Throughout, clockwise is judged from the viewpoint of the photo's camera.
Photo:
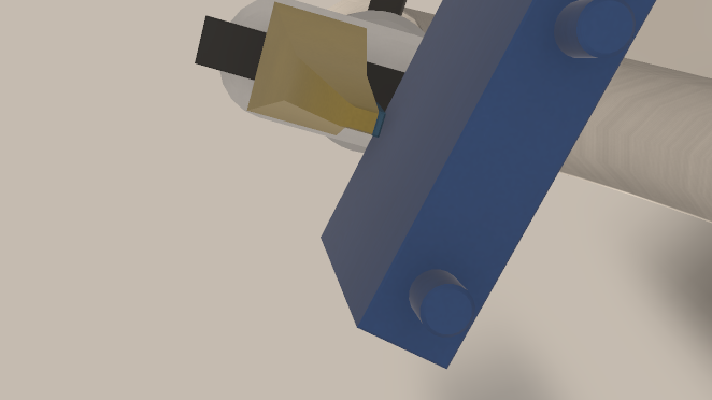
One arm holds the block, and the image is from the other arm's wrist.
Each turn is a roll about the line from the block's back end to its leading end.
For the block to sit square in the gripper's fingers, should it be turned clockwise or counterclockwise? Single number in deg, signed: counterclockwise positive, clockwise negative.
11.2
